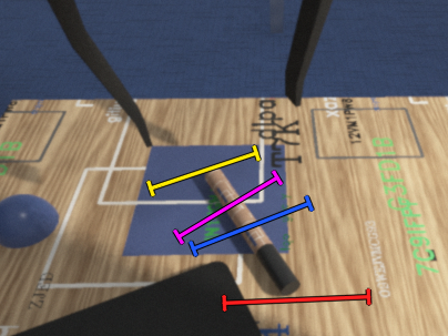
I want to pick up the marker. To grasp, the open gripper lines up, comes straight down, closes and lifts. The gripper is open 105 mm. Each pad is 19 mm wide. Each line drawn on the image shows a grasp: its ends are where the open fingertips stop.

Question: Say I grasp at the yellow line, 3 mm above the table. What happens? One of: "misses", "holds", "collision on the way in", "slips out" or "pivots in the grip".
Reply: misses
